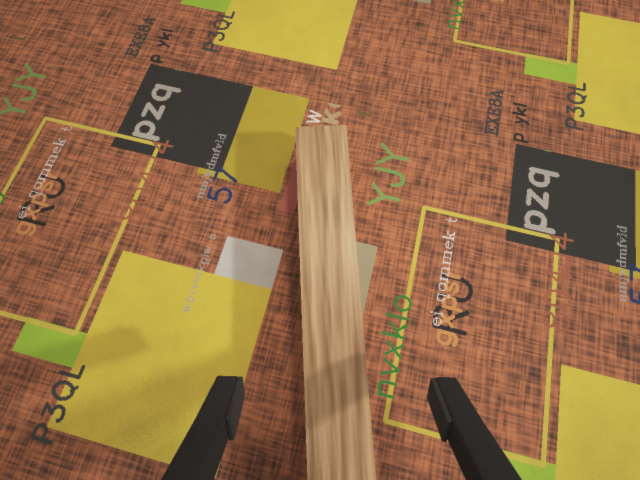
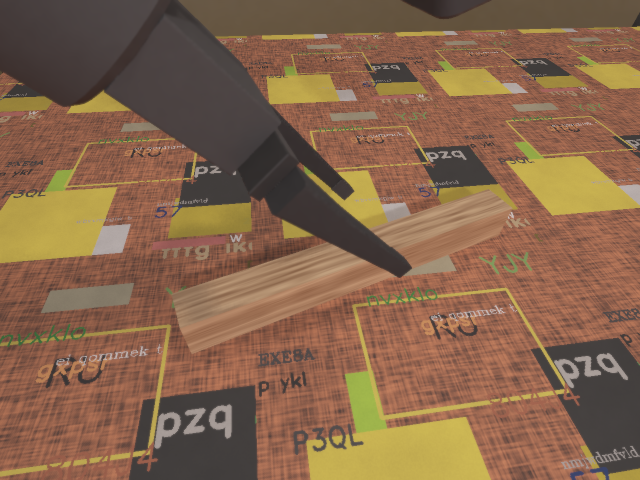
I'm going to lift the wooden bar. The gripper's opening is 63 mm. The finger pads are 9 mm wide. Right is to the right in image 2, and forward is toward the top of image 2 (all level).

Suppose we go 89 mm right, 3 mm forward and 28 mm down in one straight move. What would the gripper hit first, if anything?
The wooden bar
